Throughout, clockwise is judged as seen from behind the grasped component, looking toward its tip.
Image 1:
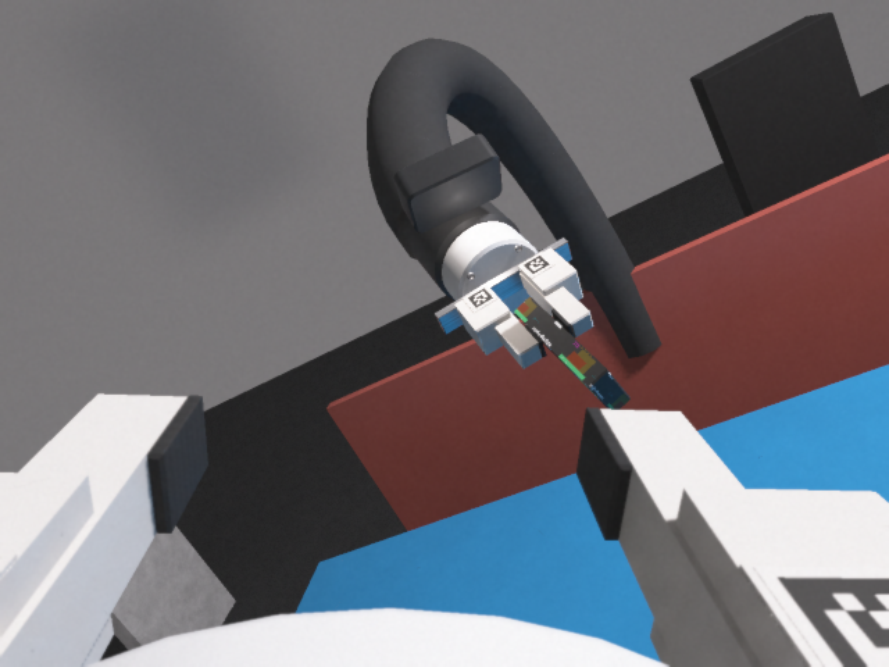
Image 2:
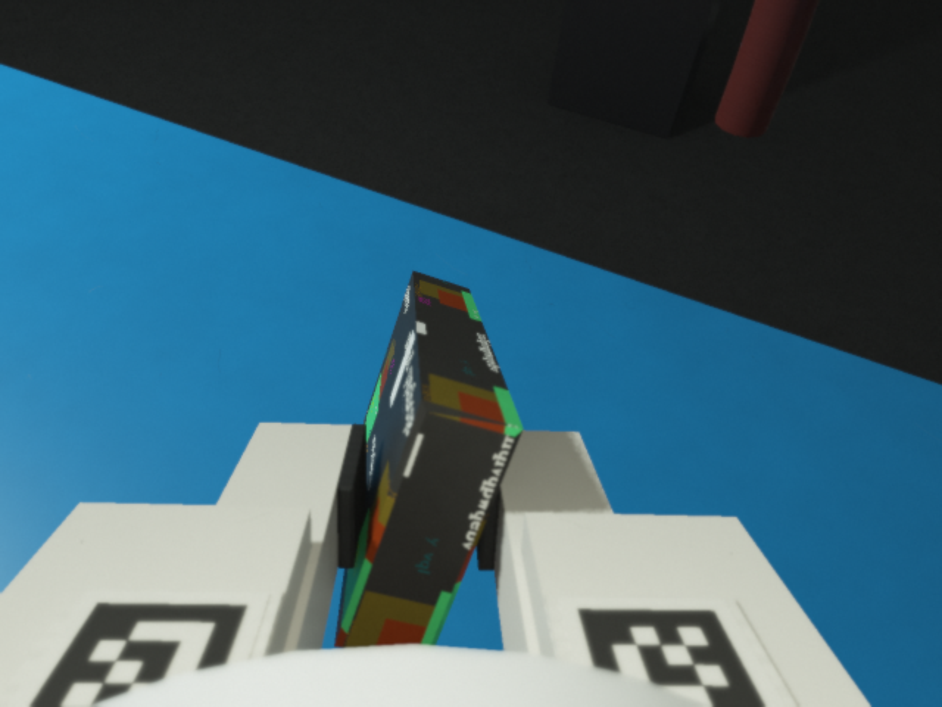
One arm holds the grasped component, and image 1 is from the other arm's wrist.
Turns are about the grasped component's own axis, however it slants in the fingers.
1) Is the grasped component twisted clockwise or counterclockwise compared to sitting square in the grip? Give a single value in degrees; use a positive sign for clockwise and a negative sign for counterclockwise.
16
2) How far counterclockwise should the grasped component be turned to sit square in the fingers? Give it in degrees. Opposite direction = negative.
16
